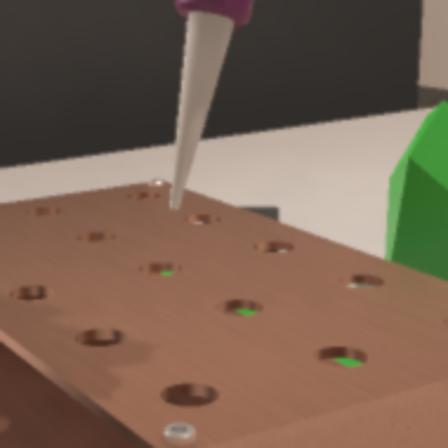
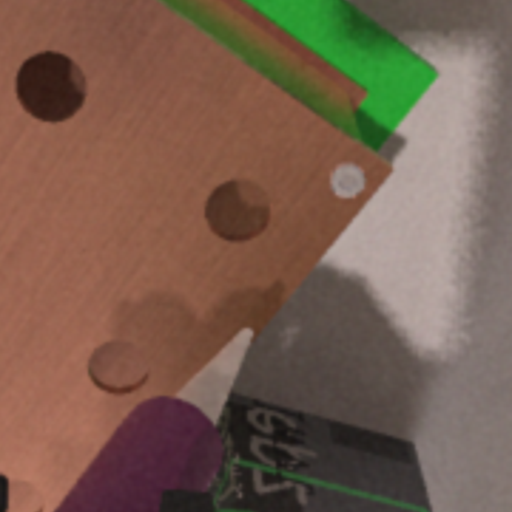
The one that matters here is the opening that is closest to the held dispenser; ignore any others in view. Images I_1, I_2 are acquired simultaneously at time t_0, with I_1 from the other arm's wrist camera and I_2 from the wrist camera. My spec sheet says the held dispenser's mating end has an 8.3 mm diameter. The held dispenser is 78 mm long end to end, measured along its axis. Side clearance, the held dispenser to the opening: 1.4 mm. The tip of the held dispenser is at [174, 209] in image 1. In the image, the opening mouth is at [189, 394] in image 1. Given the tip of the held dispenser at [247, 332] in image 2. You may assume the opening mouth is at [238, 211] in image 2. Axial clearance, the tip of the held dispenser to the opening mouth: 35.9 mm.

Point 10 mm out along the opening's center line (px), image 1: [189, 345]
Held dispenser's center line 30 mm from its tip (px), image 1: [206, 44]
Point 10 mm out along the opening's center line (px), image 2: [241, 237]
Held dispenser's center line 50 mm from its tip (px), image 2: [134, 499]
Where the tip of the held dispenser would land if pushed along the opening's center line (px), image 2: [236, 227]
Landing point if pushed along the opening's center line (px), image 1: [176, 391]

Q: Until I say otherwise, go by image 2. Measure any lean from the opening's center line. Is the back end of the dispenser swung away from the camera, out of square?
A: No

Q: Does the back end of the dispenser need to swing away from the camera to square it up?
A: Yes

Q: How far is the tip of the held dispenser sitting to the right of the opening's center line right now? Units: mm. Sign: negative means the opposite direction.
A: -0.6

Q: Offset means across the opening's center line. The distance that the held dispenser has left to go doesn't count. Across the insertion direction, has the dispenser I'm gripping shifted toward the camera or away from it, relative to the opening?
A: It has shifted away from the camera.

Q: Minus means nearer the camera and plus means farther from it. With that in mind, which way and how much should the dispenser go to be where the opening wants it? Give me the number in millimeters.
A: -2.9 mm
